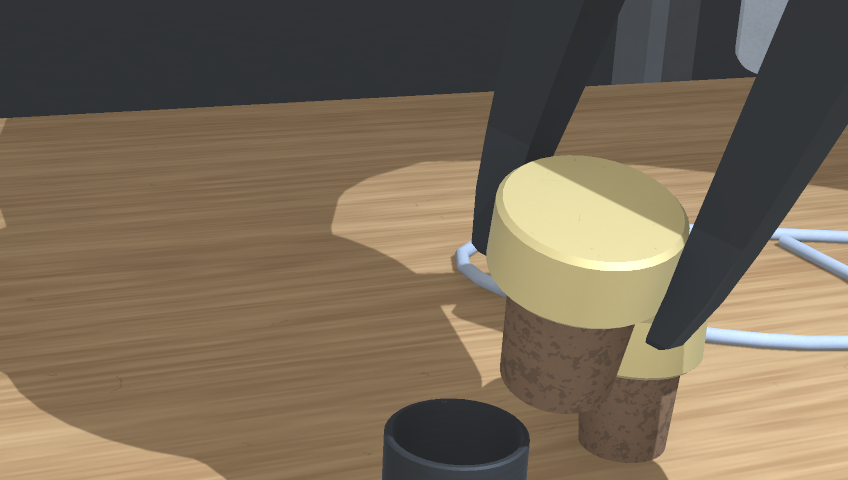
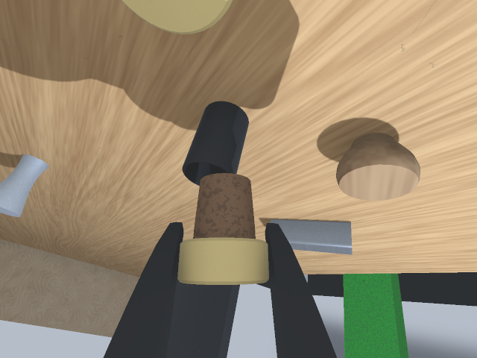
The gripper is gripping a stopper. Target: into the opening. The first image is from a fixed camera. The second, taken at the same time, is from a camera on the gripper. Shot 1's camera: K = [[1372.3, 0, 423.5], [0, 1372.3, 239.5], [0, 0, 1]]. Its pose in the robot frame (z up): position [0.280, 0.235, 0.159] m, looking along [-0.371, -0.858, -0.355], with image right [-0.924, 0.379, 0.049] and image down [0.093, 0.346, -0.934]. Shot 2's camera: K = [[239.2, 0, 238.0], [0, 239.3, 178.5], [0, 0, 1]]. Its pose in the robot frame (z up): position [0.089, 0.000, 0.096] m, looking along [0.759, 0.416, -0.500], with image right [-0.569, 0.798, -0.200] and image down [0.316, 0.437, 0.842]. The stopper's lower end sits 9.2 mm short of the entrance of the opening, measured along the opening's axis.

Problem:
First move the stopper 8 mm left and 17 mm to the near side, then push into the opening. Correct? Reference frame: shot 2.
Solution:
Not yet. That move goes the wrong way. Tilt the stopper's back end 13 degrees left and 9 degrees to the near side, pivoting on its tip. Shift the stopper 8 mm left and 17 mm to the far side. Then guide it straight in.
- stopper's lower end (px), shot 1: (556, 374)
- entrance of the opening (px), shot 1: (457, 431)
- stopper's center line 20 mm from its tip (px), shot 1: (575, 289)
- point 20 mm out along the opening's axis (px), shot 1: (463, 330)
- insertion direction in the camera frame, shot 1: [-0.05, 0.93, 0.35]
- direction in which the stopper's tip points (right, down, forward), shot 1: [-0.11, 0.80, 0.59]
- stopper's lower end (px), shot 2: (225, 182)
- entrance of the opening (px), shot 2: (208, 177)
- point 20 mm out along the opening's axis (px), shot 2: (196, 214)
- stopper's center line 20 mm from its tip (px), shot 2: (224, 231)
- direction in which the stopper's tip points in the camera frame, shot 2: [0.00, -0.94, 0.33]
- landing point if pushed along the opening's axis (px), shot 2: (230, 164)
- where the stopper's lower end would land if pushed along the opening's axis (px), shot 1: (551, 419)
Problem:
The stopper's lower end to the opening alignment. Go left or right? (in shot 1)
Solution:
left
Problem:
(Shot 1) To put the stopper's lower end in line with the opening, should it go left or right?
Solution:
left
